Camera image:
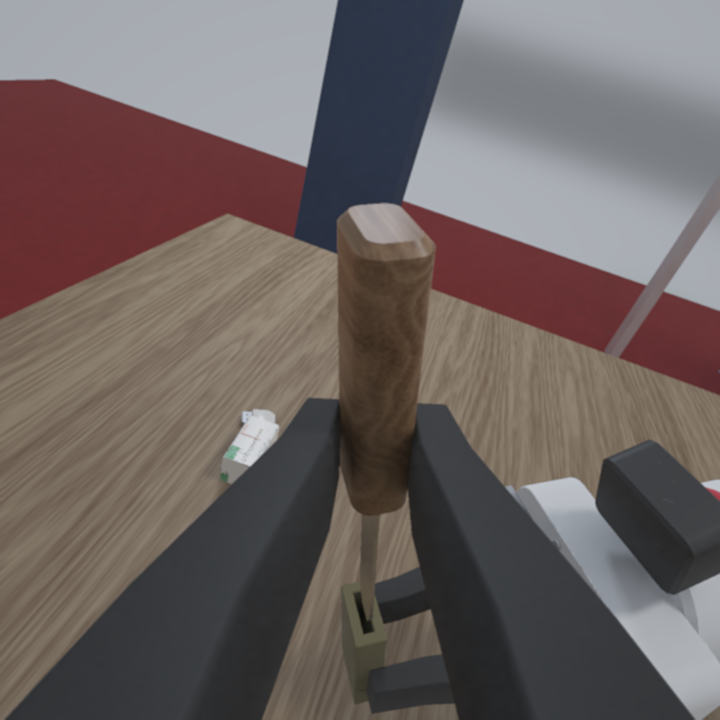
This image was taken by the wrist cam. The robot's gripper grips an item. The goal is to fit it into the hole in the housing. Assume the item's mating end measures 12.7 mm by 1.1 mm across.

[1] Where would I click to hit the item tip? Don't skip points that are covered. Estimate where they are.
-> (365, 611)
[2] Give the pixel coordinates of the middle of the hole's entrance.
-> (363, 611)
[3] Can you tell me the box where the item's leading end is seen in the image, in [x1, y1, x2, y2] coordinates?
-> [362, 601, 368, 621]
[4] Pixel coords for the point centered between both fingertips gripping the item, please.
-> (374, 442)
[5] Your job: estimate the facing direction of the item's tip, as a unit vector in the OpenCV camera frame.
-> [-0.01, 0.80, 0.60]
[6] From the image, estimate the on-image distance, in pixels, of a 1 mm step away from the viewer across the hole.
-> 2.7
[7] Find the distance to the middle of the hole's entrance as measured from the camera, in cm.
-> 20.7 cm
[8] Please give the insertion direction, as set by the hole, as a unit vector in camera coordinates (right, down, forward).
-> [0.00, 0.79, 0.61]
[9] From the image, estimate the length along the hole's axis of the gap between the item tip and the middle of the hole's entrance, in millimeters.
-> 20.2
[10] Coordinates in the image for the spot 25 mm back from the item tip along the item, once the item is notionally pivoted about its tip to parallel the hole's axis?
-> (367, 571)
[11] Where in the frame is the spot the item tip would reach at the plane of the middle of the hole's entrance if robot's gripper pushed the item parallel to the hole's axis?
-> (364, 638)
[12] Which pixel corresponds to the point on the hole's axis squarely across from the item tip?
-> (364, 583)
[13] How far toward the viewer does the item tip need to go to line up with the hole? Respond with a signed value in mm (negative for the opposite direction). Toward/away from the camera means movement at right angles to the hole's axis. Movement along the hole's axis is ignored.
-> -9.6
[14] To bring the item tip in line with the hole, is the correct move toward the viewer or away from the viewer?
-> away
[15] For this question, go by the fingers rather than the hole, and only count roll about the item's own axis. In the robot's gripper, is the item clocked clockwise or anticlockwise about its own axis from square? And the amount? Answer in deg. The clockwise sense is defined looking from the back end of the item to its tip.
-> 17 degrees anticlockwise
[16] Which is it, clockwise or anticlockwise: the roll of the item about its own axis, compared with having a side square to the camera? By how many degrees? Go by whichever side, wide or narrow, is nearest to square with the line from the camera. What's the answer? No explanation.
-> 17 degrees anticlockwise
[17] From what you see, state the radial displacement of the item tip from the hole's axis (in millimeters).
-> 9.6
